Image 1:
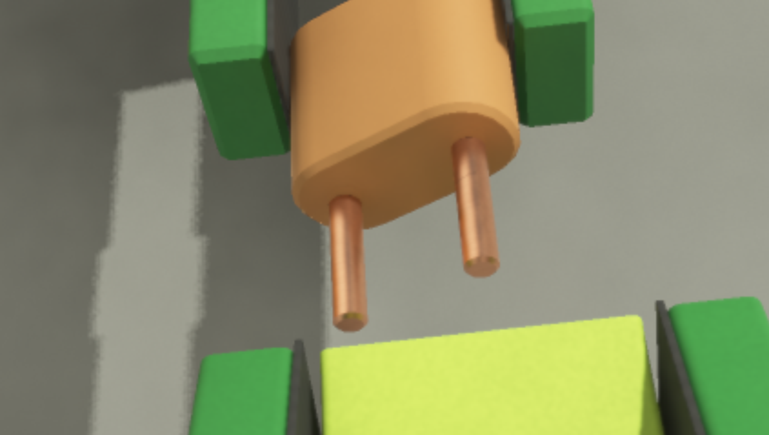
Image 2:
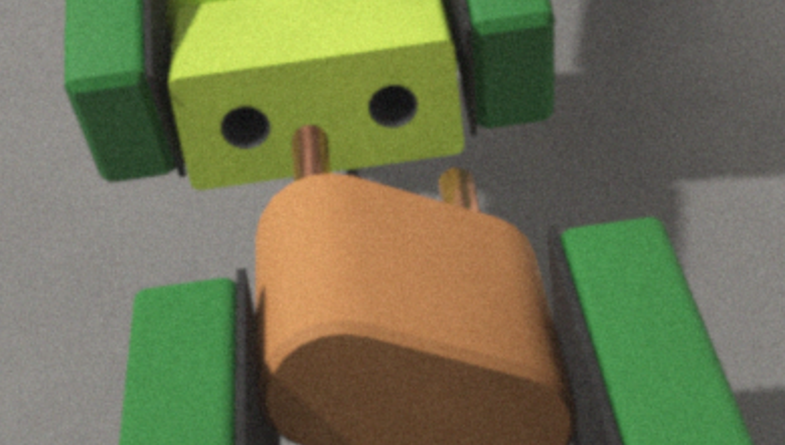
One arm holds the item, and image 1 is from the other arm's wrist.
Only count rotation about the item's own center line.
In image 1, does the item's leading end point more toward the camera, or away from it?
Toward
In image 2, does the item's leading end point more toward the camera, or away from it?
Away
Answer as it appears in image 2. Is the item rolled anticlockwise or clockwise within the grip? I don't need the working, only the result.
Clockwise
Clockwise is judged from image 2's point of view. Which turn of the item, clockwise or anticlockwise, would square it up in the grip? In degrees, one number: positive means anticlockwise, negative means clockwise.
28
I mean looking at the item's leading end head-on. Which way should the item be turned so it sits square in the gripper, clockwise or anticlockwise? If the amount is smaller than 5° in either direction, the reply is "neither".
Clockwise
